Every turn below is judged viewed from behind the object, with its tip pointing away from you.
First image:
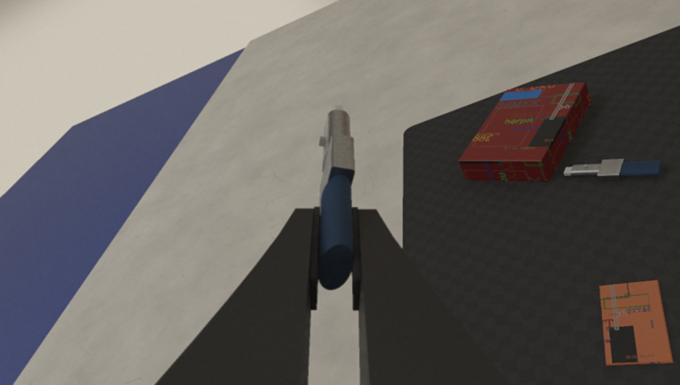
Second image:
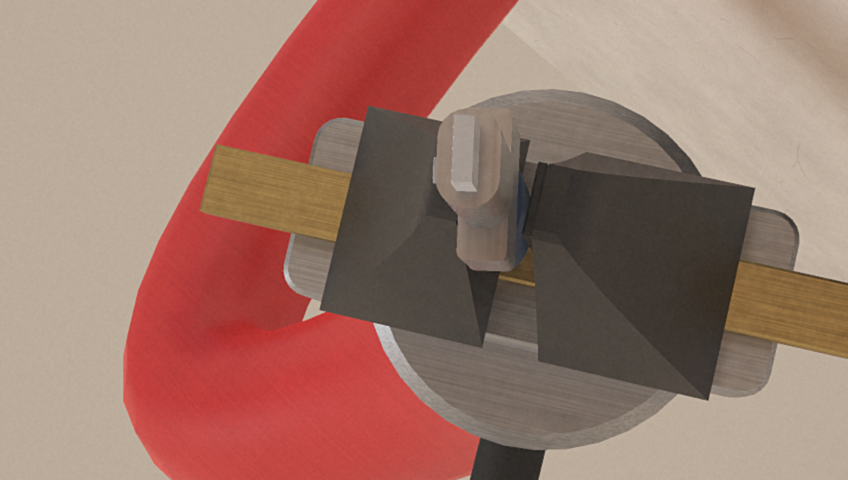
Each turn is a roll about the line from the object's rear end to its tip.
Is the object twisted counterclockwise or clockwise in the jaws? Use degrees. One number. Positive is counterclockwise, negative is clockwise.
-11
